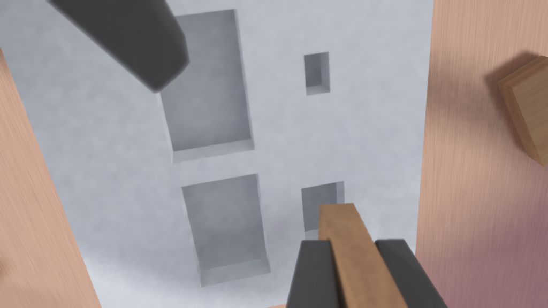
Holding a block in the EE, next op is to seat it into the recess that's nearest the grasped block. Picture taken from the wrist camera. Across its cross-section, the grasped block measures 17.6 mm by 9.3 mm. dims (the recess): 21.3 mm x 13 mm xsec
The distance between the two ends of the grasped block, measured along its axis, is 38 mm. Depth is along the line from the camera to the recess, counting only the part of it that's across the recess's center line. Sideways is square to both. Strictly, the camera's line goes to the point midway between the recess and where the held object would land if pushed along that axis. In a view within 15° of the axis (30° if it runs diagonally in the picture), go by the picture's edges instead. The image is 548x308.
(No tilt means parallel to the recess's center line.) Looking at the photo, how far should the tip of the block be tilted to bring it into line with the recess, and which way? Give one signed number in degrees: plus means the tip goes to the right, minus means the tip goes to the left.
-5°

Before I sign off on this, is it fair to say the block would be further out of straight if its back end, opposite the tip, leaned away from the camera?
No

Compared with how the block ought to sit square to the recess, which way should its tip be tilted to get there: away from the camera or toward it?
Toward it

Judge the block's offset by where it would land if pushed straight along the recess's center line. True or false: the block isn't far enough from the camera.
True

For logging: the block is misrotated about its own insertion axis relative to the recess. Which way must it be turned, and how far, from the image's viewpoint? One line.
counterclockwise 5 degrees

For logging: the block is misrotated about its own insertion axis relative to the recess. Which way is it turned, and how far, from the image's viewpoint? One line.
clockwise 5 degrees

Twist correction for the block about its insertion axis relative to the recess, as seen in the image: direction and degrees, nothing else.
counterclockwise 5°
